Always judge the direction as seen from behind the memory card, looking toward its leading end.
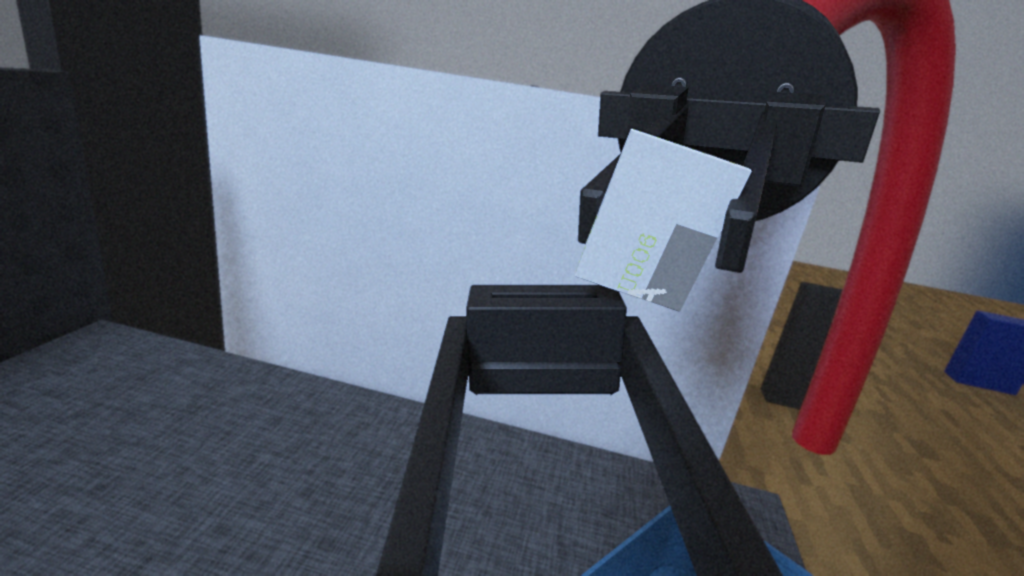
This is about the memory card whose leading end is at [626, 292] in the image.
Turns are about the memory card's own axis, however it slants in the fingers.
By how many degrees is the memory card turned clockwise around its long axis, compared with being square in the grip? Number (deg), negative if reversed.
-20
